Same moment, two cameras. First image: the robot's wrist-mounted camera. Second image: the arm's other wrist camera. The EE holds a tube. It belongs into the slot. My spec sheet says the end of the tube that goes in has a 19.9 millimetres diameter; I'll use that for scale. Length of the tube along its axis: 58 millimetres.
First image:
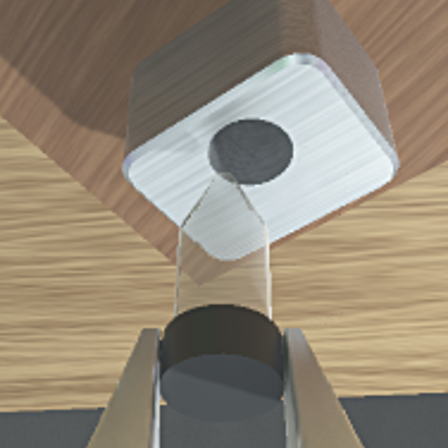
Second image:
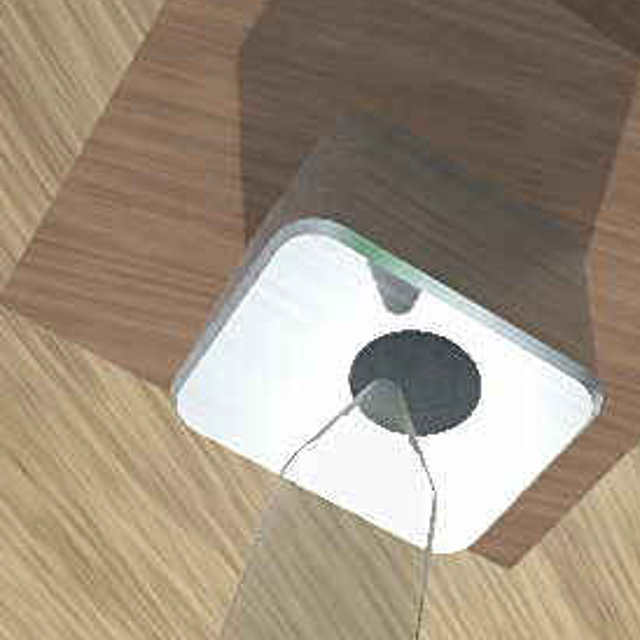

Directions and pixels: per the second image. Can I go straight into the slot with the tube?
No. Shift the tube 0.4 cm right and 0.5 cm away from the camera. Then push it straight in.

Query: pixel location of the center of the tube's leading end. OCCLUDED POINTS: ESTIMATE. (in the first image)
(224, 179)

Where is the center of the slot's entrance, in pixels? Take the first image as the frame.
(250, 153)

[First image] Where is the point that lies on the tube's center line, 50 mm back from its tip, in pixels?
(222, 356)

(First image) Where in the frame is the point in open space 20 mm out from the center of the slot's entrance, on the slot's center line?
(253, 211)

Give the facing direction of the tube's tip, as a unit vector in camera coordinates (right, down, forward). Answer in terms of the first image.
[0.02, -0.75, 0.66]

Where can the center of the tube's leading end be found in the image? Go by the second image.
(384, 393)

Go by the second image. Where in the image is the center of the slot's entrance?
(415, 384)

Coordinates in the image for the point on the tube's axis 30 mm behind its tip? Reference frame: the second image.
(332, 594)

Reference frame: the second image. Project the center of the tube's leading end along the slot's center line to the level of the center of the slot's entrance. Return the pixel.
(392, 354)

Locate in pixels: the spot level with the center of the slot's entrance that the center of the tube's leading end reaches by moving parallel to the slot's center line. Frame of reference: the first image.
(223, 157)

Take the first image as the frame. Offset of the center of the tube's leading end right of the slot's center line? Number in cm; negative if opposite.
-0.6

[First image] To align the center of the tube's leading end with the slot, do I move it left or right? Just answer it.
right
